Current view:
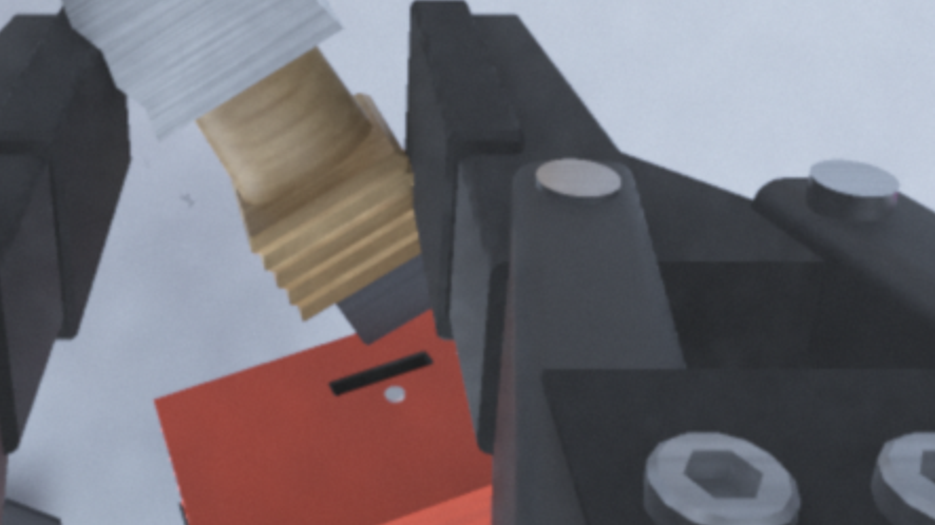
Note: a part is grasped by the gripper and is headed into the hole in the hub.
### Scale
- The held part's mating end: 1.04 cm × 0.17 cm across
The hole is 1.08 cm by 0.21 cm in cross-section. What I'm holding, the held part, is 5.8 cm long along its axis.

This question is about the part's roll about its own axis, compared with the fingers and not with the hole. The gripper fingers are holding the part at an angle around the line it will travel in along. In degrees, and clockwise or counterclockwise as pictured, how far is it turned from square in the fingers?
13 degrees, counterclockwise
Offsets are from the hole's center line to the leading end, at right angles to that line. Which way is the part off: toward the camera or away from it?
Toward the camera, 8 mm.
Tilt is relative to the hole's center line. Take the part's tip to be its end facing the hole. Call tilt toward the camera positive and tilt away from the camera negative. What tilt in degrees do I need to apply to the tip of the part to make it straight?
+5°
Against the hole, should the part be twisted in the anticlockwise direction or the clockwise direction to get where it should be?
anticlockwise
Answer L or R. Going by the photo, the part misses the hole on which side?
R
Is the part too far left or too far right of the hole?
right
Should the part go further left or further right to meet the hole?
left
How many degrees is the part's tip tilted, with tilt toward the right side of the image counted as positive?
20°
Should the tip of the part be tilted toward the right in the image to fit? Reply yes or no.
no
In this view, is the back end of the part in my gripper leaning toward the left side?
Yes
